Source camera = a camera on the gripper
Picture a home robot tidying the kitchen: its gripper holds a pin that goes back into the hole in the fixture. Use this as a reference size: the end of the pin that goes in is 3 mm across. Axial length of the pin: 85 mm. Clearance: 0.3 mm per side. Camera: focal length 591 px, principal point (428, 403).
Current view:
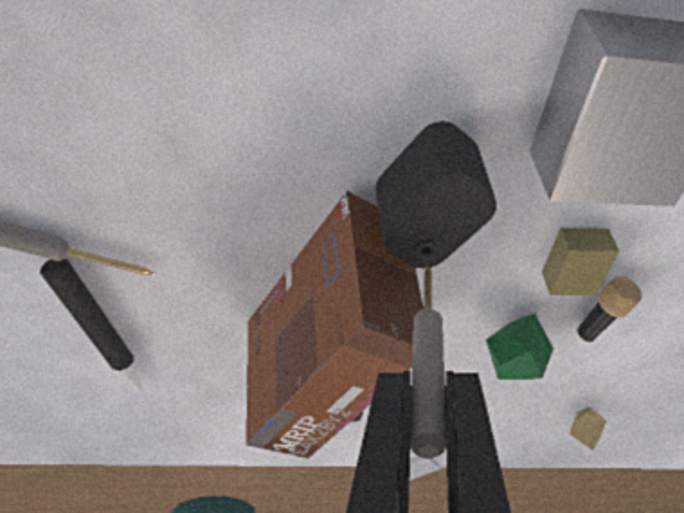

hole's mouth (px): (426, 252)
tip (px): (428, 266)
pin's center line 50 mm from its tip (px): (428, 359)
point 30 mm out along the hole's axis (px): (440, 316)
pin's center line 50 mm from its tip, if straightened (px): (454, 385)
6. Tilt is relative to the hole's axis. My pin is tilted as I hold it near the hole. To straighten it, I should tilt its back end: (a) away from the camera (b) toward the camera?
a
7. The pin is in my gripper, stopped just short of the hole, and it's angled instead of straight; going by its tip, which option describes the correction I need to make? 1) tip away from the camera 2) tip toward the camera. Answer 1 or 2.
2
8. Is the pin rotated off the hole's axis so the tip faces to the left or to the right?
right
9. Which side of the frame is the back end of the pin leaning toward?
Left
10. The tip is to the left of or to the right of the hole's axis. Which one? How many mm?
left, 0.4 mm
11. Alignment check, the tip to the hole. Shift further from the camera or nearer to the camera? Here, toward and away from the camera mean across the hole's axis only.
further
